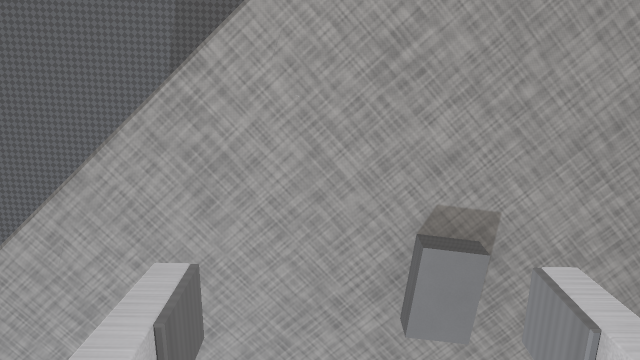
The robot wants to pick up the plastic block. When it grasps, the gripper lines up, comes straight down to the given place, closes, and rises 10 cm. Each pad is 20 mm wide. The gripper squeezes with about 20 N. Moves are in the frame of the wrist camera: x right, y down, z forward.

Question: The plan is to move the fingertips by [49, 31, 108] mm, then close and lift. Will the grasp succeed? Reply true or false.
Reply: false

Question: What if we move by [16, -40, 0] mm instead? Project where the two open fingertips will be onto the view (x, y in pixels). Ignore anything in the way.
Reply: [267, 137] and [591, 139]

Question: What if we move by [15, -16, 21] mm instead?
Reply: [273, 227] and [546, 230]

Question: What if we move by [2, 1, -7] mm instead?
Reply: [201, 315] and [546, 319]

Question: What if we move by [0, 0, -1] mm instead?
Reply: [201, 302] and [528, 306]

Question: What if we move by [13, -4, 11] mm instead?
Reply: [263, 277] and [559, 280]

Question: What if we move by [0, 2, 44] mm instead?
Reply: [234, 271] and [466, 274]
